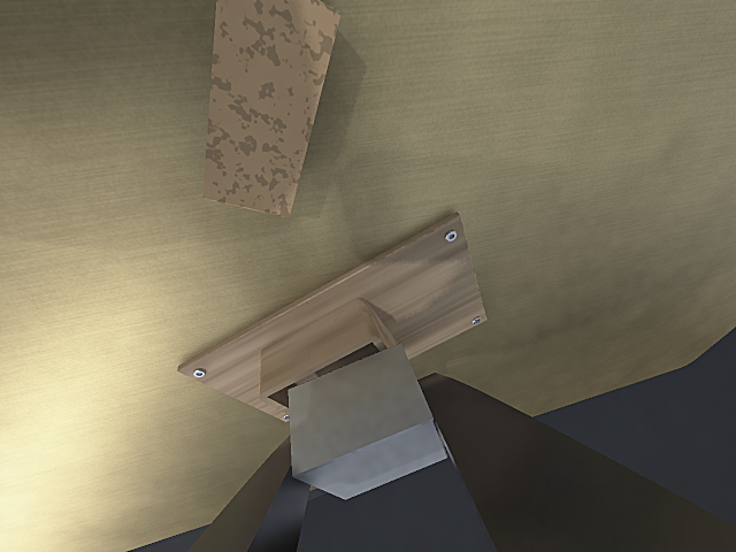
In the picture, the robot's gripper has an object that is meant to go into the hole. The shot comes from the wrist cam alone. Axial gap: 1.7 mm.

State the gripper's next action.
Turn the object 8 deg counterclockwise, as seen from its tail end. Move the object 6.1 mm left and 0.9 mm farther from the camera. Then slide it straight in.
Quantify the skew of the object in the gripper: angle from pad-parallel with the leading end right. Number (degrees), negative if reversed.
0
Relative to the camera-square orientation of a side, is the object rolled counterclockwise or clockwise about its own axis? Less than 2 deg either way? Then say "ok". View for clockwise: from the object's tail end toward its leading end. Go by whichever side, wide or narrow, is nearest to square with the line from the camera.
counterclockwise
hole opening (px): (346, 391)
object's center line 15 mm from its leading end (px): (372, 429)
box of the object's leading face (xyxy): [290, 343, 418, 426]
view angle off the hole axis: 62 deg
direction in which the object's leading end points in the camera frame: [-0.26, -0.62, 0.74]
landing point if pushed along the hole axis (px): (361, 386)
